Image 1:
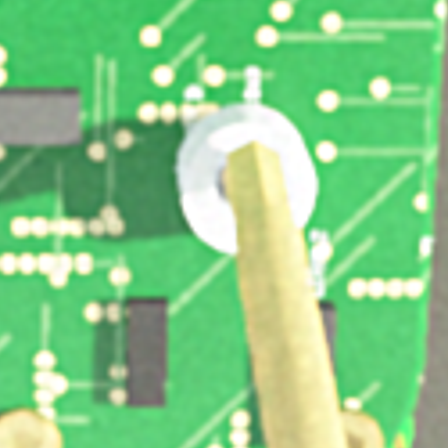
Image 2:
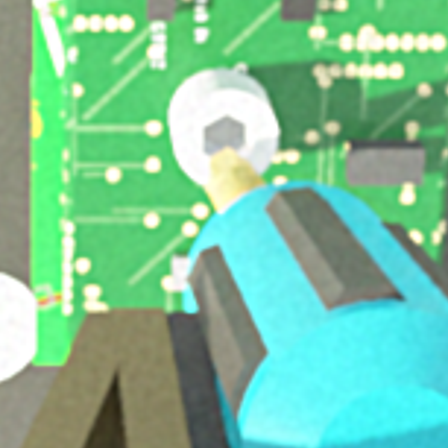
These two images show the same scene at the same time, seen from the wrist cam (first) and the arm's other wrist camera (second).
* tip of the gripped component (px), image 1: (252, 164)
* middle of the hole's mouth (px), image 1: (248, 189)
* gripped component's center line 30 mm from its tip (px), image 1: (296, 396)
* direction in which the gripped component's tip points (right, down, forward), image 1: [-0.01, -0.56, 0.83]
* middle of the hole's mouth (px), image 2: (226, 139)
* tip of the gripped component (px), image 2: (227, 172)
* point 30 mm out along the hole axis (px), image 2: (261, 279)
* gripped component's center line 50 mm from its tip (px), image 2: (293, 287)
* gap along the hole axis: 2 mm
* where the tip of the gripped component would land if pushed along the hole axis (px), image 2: (225, 163)
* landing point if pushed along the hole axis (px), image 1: (249, 156)
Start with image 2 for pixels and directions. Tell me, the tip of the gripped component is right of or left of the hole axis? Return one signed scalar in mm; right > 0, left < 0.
-1
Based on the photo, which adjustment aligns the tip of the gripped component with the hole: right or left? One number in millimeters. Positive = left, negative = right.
-1
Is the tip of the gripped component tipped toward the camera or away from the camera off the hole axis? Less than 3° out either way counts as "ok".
away
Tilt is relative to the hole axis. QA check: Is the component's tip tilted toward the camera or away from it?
The tip is tilted 12° away from the camera.
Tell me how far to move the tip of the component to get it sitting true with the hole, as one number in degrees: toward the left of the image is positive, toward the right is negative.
-3°
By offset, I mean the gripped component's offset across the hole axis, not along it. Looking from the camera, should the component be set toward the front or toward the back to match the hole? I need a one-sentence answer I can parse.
It should be set toward the front.
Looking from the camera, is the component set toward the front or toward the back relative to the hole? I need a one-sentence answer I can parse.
It is set toward the back.
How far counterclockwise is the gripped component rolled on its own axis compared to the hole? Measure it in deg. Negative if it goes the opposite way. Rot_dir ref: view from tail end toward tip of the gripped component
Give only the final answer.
0
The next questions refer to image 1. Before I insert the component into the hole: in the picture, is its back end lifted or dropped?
Dropped
